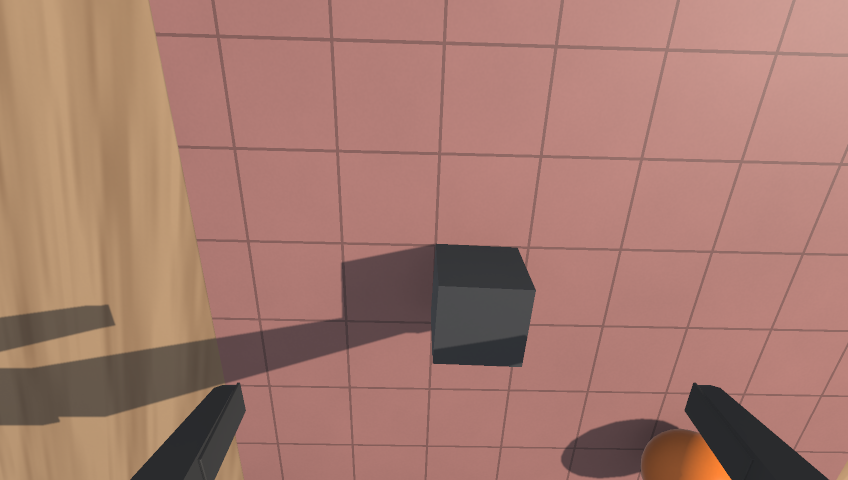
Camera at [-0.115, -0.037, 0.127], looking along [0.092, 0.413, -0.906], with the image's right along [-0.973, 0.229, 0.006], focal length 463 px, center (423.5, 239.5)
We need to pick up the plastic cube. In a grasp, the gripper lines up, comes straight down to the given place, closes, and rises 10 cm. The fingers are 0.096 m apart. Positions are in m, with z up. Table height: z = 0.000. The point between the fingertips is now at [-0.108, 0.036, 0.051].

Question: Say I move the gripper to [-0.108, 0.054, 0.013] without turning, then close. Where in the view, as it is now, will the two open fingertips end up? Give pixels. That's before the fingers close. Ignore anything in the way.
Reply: [311, 349] and [625, 349]

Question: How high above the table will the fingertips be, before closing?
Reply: 0.013 m

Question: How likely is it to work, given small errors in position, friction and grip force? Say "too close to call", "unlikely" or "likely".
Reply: too close to call

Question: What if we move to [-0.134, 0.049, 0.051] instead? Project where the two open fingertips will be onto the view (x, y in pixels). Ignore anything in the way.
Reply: [378, 418] and [810, 417]

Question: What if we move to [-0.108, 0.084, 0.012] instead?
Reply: [340, 417] and [626, 417]
